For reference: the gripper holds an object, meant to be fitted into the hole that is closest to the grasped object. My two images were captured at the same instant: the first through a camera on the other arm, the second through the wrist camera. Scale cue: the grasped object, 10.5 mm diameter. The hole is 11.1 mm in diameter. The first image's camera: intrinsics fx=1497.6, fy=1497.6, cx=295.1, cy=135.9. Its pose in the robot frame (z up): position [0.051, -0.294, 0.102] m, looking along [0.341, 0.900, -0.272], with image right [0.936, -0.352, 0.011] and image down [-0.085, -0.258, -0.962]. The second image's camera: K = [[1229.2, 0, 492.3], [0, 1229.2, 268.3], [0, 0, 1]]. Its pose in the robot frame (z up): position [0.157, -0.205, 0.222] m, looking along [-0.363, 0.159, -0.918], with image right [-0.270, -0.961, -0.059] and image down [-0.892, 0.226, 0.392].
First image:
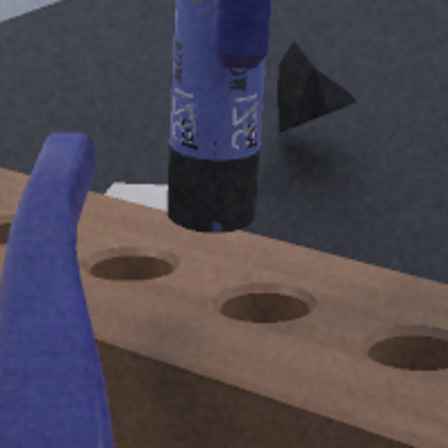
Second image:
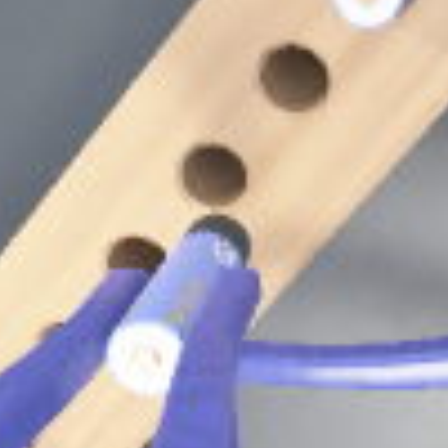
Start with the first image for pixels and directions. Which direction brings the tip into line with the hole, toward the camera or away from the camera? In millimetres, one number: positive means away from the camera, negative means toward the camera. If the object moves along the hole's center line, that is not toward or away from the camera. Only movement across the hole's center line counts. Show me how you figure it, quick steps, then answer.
The first image: tip at (210, 217), hole at (264, 302)
The second image: tip at (218, 244), hole at (212, 178)
Let g be the gap along the axis, d the offset away from the first image's camera, and s the offset to the right in the first image
s ≈ -6.5 mm
In the first image it looks 10.0 mm out along the axis: 0.93 g + 0.38 d + 0.01 s = 10.0
In the second image it looks 7.3 mm across the axis (right is positive): -0.78 d - 0.62 s = 7.3
Solving: g = 12.5 mm, d = -4.2 mm
=> 4.2

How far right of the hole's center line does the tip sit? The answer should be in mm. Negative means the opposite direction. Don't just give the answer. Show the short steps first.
Tip at (210, 217), hole at (264, 302)
Gap along the axis ≈ 12.5 mm
Pushed straight in, it lands at (211, 315)
Its miss has a component of 53.3 px left
Scale that way ≈ 8.18 px/mm
Offset = 53.3 / 8.18 = 6.5 mm
=> -6.5
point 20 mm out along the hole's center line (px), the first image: (265, 147)
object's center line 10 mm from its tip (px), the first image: (215, 138)
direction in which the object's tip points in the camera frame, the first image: [-0.07, 0.94, 0.33]
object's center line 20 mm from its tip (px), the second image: (190, 289)
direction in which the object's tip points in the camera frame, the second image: [-0.01, -0.34, 0.94]
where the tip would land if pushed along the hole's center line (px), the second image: (238, 216)
